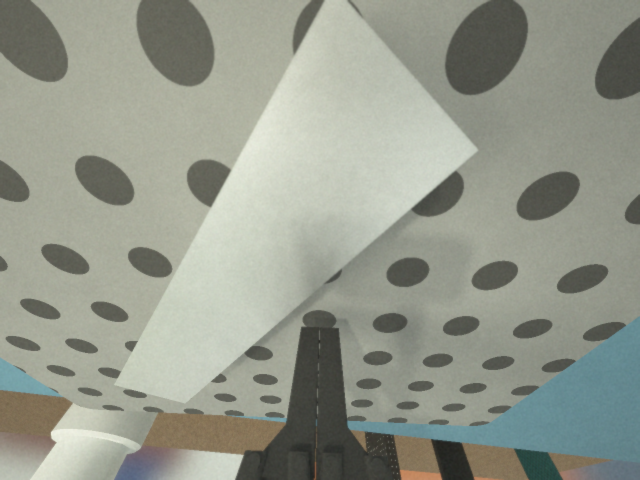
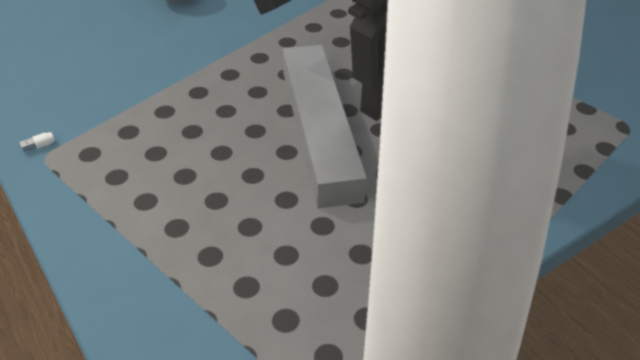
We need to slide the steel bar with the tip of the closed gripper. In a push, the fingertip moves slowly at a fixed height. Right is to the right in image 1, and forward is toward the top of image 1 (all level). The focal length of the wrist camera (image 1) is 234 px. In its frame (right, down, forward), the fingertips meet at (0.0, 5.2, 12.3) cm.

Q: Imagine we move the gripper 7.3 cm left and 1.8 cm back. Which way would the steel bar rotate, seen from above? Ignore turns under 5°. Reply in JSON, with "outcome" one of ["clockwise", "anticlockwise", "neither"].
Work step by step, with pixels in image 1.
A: The push goes from (319, 338) to (193, 352).
In image 1, it goes mostly left.
The center of mass is at (227, 290). Projected to the push's height, it's at (226, 294).
The push's line passes below the center of mass.
Pushing left, below the center of mass, turns it clockwise.
Answer: {"outcome": "clockwise"}

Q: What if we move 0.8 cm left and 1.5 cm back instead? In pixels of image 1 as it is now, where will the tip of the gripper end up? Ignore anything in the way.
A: (306, 352)

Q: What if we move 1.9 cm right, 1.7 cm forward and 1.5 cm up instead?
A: (362, 350)

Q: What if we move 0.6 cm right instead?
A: (330, 338)

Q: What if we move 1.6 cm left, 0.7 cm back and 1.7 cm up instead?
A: (286, 377)
